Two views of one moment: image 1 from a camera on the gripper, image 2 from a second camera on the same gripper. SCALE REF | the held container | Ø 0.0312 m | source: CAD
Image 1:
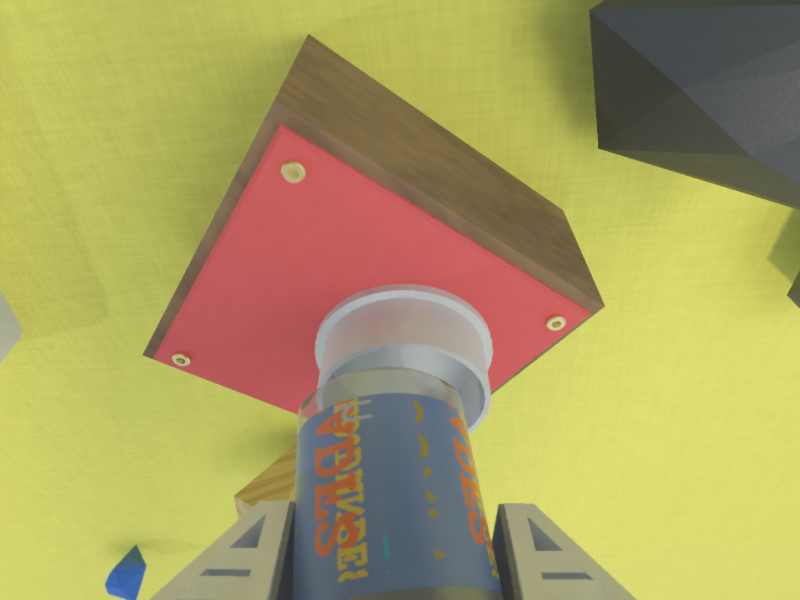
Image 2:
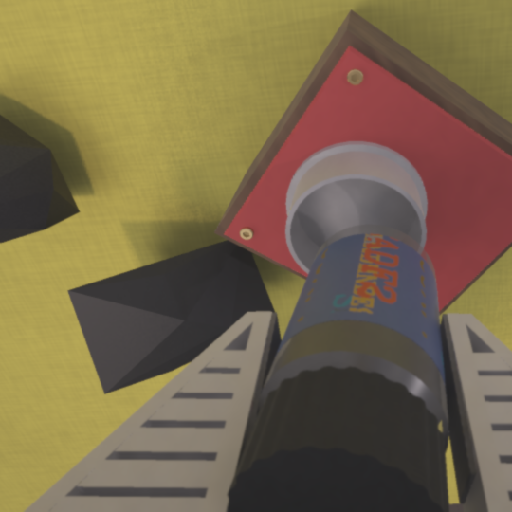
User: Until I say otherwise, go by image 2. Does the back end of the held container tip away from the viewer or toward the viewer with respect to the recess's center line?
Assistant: Toward
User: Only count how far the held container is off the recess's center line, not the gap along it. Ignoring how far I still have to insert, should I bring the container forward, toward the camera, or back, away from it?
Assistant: I should bring it forward.
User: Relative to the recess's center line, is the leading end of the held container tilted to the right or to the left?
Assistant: Right
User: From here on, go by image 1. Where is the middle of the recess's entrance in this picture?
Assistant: (403, 403)
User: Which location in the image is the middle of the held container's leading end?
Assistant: (380, 406)
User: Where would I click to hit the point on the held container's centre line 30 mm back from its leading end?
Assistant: (395, 578)
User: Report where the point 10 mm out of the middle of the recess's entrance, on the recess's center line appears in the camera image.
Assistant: (403, 444)
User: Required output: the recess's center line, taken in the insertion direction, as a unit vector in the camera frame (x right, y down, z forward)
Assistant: [0.01, -0.66, 0.75]
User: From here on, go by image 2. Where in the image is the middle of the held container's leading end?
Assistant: (373, 275)
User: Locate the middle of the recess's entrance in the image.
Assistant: (355, 236)
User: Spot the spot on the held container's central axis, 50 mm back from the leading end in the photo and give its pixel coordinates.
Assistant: (342, 484)
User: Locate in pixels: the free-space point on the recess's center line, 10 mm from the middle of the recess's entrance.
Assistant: (355, 261)
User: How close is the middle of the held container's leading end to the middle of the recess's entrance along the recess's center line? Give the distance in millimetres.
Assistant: 6 mm
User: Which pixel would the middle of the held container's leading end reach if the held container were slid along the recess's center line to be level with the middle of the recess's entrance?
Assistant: (373, 258)
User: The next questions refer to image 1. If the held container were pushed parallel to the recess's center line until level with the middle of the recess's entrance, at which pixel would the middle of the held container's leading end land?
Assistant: (381, 380)
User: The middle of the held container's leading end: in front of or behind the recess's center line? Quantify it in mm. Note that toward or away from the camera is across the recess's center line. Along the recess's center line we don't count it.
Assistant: In front, 7 mm
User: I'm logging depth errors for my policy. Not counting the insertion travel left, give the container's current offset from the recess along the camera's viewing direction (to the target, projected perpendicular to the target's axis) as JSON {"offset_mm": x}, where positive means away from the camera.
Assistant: {"offset_mm": -7}
